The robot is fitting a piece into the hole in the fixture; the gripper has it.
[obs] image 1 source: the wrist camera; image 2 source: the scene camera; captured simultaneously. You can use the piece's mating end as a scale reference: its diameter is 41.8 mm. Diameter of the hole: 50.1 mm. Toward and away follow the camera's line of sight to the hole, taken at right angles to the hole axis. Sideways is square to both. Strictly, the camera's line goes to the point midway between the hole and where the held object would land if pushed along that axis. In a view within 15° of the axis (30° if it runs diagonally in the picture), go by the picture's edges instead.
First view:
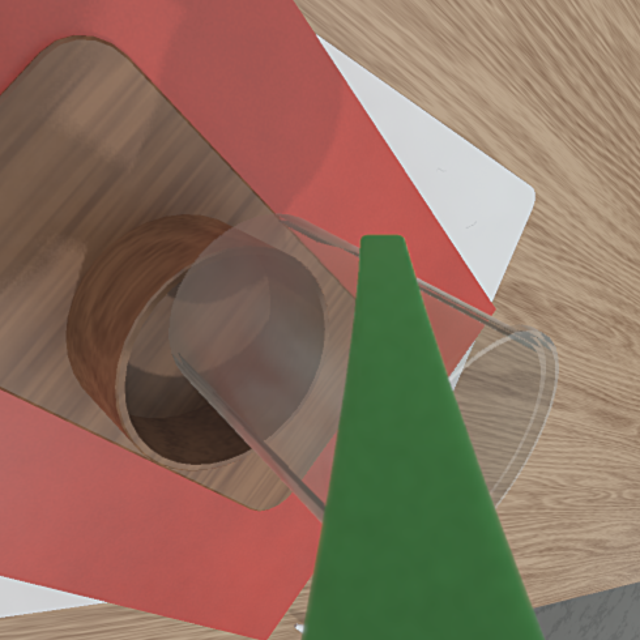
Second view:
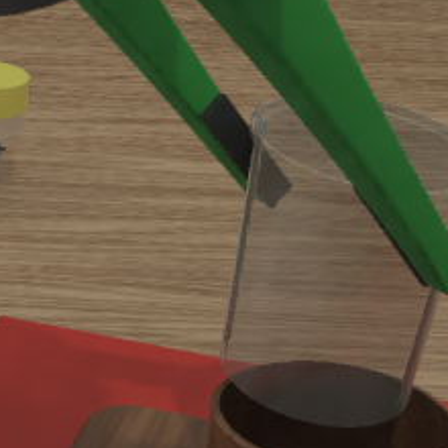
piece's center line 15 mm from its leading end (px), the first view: (301, 338)
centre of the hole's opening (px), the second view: (336, 415)

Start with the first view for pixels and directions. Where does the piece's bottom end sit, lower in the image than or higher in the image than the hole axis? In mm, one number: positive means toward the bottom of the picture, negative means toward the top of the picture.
-12.8

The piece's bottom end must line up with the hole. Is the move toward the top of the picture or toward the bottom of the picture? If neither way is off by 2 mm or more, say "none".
down
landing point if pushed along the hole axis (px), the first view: (250, 301)

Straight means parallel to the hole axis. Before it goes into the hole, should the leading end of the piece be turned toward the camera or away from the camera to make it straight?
away

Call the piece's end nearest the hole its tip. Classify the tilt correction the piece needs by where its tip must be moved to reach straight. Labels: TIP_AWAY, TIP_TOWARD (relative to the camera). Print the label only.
TIP_AWAY
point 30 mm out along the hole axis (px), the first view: (319, 425)
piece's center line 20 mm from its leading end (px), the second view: (330, 296)
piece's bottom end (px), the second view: (312, 373)
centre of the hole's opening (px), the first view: (235, 362)
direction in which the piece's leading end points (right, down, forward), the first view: [-0.68, -0.44, 0.58]
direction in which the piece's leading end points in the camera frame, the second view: [-0.09, 0.92, 0.39]
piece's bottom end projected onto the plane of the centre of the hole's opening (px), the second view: (311, 384)

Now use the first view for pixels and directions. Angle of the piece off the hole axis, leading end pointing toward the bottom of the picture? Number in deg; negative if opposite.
-4
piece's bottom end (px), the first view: (258, 305)
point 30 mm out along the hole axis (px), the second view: (349, 289)

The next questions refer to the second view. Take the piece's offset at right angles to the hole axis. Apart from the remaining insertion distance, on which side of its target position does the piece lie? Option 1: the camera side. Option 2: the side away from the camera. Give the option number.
2

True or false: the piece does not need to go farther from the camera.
True
